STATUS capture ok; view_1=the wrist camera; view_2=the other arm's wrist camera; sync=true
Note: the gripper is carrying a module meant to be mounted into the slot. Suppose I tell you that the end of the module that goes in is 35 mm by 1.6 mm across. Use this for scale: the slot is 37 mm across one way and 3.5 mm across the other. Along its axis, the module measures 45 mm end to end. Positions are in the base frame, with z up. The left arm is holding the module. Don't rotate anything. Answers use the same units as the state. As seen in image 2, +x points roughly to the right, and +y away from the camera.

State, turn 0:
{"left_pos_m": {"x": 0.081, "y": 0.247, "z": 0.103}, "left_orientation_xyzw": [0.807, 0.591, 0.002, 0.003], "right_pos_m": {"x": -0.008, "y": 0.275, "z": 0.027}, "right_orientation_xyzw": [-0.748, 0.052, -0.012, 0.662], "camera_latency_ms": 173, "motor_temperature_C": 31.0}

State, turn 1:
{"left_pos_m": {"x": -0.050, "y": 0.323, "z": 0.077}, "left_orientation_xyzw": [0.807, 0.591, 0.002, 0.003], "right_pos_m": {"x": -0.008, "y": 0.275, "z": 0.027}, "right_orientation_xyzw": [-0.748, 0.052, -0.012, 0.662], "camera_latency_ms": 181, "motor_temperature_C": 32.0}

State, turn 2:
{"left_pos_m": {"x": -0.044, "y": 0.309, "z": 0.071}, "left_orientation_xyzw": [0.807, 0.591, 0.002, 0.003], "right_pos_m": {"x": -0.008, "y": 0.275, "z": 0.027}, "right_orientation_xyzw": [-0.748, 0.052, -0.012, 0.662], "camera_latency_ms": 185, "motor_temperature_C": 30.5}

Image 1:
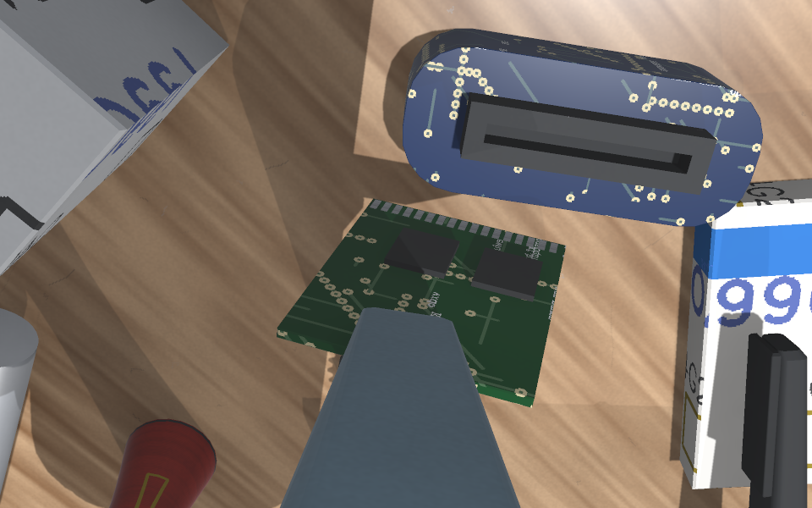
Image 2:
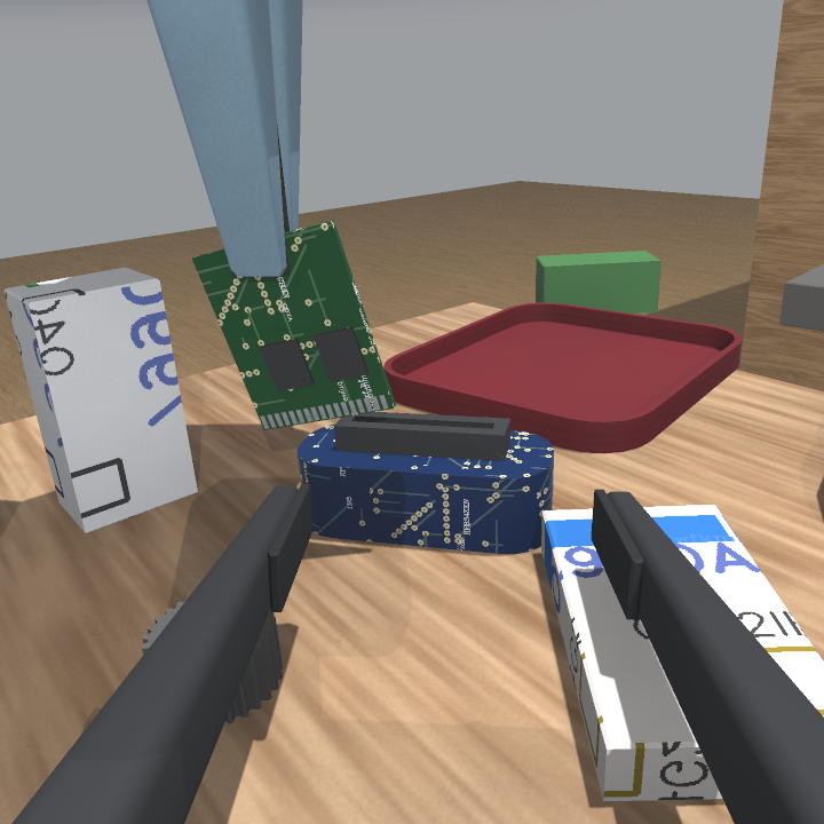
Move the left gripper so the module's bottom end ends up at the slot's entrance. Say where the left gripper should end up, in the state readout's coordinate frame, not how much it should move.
{"x": -0.021, "y": 0.318, "z": 0.065}
